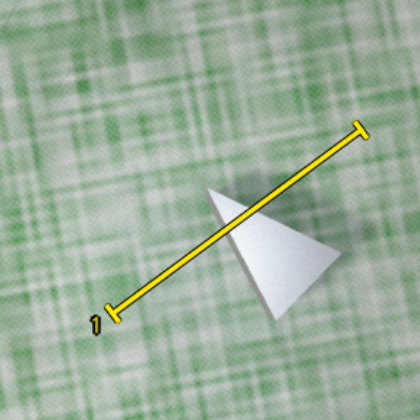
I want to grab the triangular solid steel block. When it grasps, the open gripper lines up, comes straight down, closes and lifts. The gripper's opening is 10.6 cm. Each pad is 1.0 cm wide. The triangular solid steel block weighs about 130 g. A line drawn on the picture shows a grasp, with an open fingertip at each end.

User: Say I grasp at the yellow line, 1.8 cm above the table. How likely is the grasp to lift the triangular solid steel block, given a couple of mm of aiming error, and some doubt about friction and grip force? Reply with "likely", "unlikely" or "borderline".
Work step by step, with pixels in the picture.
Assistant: Open fingertips: [112, 313] and [360, 129]
Way in: clear.
The fingers overlap it by 0.5 cm from their tips.
Width at the pads: 1.2 cm
Once gripped, the pads press on it about 20° from head-on.
Weight: about 130 g
Center of mass: [269, 254], 1.6 cm horizontally from the middle of where it's gripped
The pads can hold that.
Answer: likely
